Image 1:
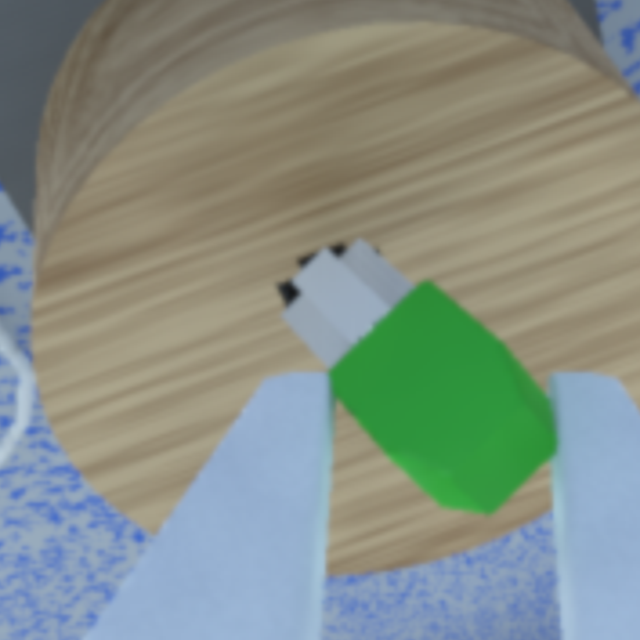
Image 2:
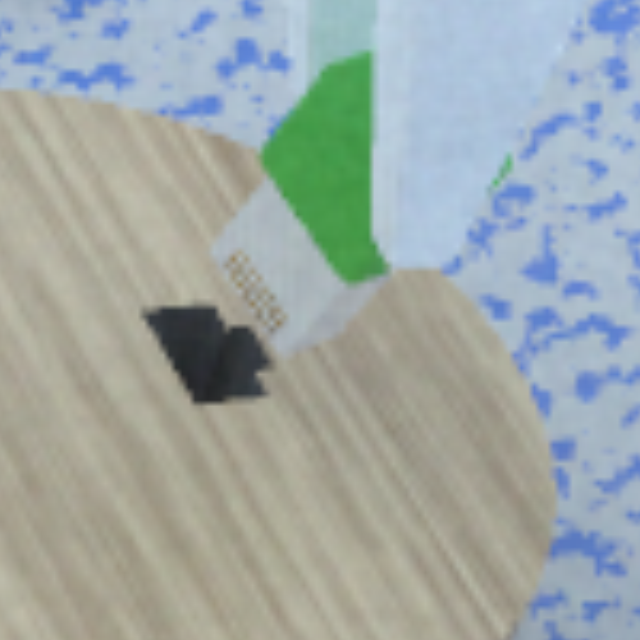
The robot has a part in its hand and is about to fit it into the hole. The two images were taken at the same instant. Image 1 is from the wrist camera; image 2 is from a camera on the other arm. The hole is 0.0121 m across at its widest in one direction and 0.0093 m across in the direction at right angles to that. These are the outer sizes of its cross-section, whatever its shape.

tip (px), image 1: [336, 294]
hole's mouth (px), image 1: [336, 290]
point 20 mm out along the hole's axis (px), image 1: [368, 404]
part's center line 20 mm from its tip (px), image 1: [427, 383]
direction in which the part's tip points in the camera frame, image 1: [-0.49, -0.50, 0.71]
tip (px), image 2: [272, 294]
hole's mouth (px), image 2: [204, 353]
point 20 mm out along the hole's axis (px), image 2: [266, 179]
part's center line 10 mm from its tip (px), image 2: [322, 234]
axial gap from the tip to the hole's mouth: 6.7 mm
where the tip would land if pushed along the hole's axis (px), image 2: [251, 351]
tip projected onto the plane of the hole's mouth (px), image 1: [327, 258]

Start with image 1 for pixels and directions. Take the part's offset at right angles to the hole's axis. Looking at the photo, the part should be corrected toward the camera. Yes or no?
No

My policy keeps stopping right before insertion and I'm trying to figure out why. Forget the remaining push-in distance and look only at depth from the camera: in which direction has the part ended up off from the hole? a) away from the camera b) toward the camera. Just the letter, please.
b

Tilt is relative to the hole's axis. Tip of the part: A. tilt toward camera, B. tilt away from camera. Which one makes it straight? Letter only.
A

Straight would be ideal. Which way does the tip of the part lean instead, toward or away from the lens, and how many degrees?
Away from the lens, 4°

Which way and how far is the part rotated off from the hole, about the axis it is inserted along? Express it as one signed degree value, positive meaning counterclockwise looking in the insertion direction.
+17°

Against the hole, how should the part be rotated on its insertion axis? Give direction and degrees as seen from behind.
Clockwise 17°

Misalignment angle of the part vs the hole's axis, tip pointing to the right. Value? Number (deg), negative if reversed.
-17

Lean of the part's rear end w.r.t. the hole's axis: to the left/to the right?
right
